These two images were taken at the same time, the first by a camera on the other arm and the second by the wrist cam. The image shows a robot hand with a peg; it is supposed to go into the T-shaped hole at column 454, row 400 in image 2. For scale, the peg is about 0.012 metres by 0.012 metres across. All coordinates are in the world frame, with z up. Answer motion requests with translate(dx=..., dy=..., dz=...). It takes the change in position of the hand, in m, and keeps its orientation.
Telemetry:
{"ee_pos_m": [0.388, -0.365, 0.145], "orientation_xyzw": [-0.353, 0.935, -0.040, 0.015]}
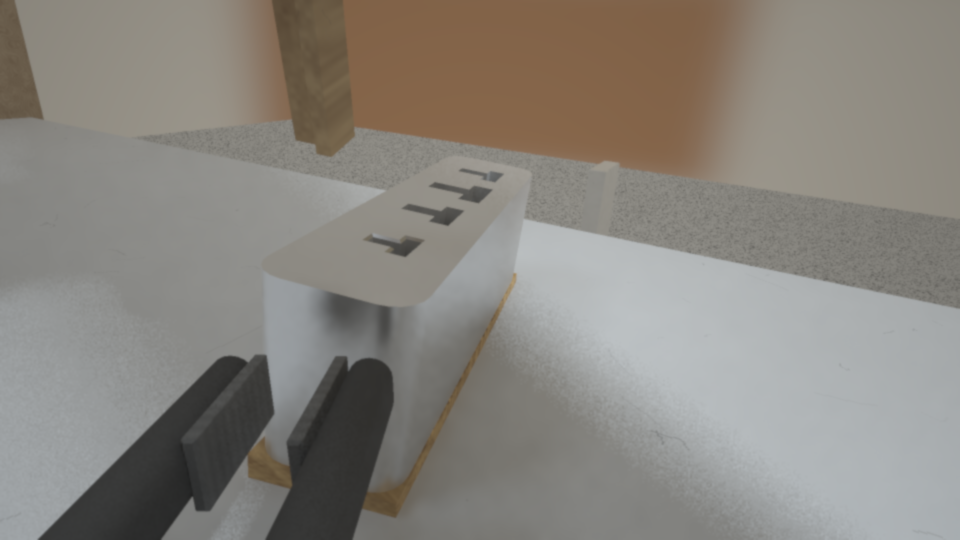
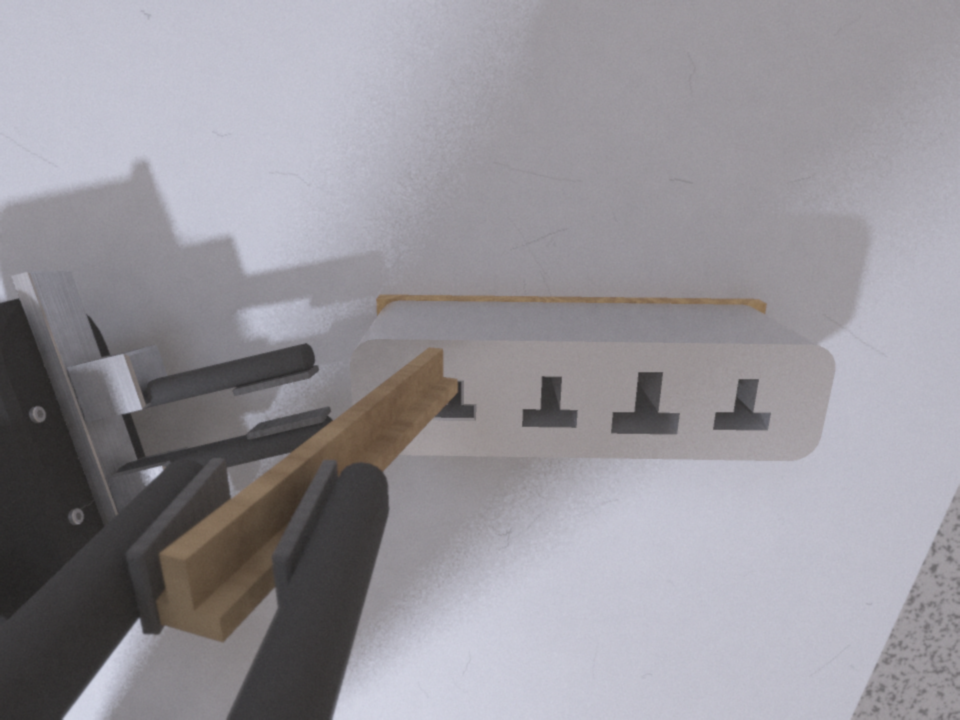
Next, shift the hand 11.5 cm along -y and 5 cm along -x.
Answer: translate(dx=-0.050, dy=-0.115, dz=0.000)
